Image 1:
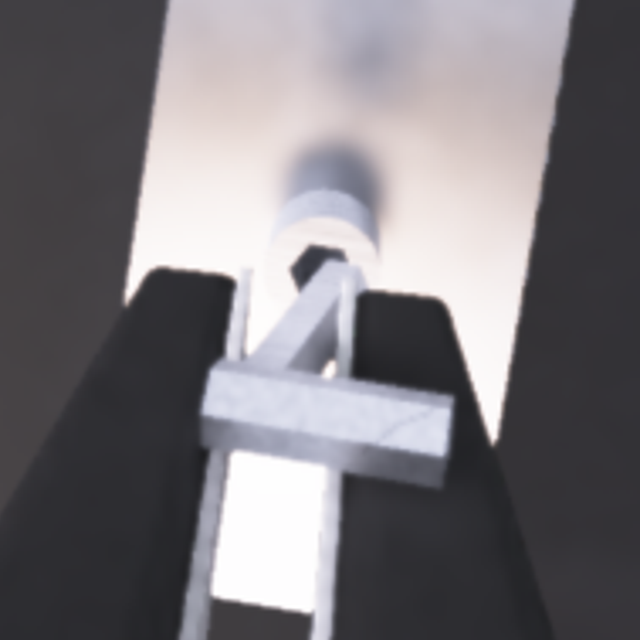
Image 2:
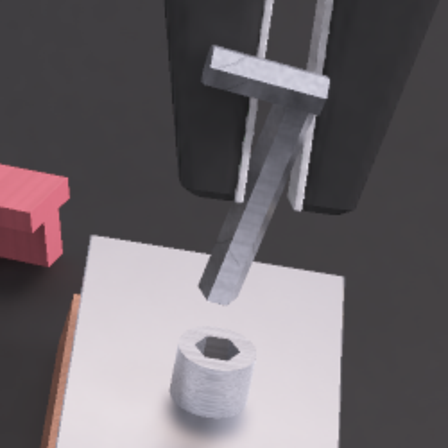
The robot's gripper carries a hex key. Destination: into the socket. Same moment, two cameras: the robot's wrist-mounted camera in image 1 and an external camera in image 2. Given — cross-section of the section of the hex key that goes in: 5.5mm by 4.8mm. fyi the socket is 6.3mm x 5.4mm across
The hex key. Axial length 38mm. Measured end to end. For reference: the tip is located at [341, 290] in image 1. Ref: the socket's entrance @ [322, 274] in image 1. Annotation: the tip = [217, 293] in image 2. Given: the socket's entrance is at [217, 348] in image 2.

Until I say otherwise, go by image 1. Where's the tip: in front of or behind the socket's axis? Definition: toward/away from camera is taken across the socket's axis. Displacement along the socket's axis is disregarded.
in front

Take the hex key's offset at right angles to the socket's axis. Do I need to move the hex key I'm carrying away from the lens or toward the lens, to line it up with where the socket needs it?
I need to move it away from the lens.

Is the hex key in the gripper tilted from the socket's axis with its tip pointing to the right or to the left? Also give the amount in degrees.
right, 8°

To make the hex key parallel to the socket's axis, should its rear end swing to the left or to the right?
right

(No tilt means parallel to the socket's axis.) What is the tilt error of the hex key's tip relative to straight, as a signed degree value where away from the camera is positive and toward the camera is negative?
+9°

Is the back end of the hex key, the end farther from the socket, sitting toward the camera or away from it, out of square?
Toward the camera

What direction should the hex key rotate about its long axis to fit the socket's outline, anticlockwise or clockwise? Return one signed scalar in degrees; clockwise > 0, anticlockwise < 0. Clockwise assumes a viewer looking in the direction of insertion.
3

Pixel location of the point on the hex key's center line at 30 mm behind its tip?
[270, 386]

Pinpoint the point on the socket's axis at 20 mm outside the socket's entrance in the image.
[312, 370]

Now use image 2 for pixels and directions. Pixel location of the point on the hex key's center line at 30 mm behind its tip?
[288, 121]

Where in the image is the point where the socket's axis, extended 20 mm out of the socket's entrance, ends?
[241, 221]

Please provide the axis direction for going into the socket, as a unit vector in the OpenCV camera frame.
[-0.15, 0.86, 0.49]

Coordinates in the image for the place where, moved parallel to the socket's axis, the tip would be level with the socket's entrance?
[204, 358]

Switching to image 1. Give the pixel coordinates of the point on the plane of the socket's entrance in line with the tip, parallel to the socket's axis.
[344, 246]

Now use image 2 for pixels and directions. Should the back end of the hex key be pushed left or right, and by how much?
Left, 9°
